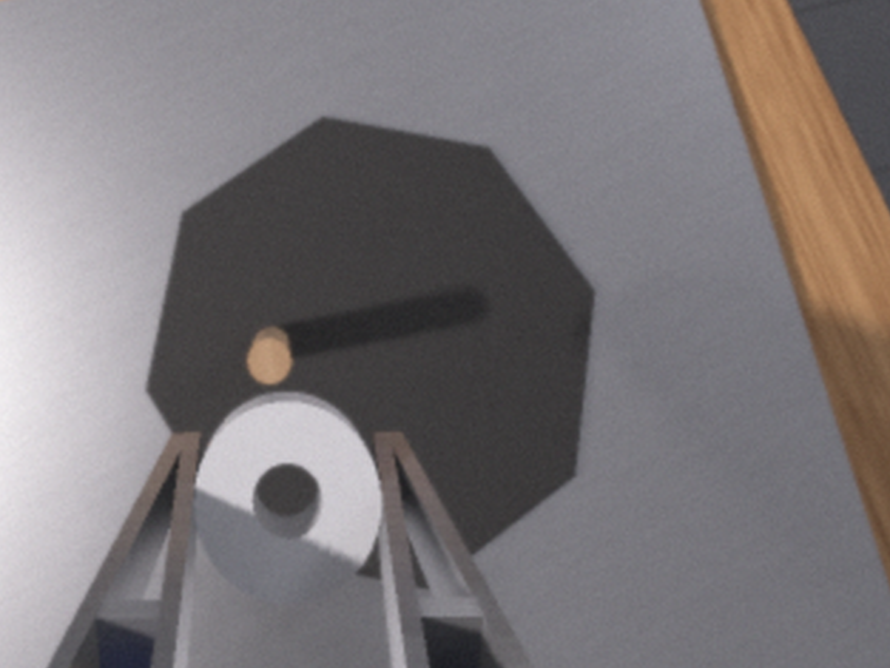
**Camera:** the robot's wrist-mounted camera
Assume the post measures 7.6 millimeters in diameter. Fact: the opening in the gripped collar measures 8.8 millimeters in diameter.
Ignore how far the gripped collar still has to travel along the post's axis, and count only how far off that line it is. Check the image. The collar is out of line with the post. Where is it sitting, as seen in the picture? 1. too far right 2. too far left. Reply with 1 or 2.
1
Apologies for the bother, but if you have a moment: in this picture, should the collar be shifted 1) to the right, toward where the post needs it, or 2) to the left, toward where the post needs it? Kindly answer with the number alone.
2
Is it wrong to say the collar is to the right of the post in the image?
No
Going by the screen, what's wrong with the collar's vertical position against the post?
It's low
